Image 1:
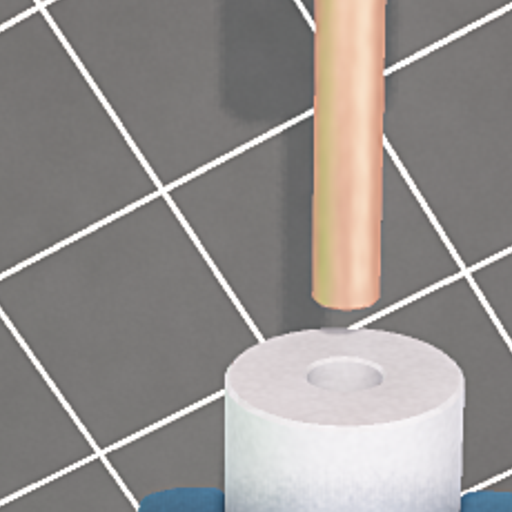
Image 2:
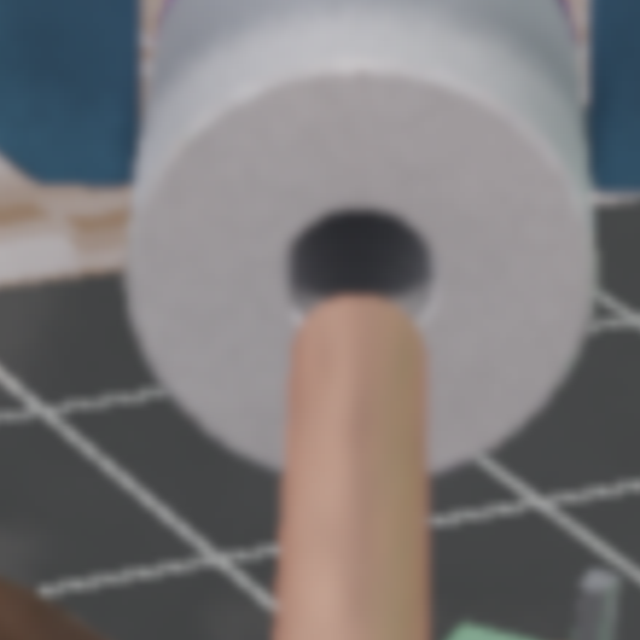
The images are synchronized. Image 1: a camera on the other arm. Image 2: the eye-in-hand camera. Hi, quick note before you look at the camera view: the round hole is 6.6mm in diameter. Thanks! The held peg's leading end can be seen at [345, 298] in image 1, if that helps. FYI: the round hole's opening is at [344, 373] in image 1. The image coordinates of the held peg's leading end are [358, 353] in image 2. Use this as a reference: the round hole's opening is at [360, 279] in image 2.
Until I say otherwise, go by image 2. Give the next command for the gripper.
It's lined up and straight, so slide it straight in.
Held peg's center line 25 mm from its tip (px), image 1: [350, 16]
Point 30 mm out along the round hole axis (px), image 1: [350, 39]
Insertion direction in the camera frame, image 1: [-0.02, 0.97, 0.22]
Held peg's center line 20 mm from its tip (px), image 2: [352, 596]
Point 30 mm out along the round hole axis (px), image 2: [351, 636]
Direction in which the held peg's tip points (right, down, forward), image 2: [0.00, -0.31, 0.95]
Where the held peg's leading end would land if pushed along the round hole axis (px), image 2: [360, 279]
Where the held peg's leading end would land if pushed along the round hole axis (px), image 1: [344, 373]
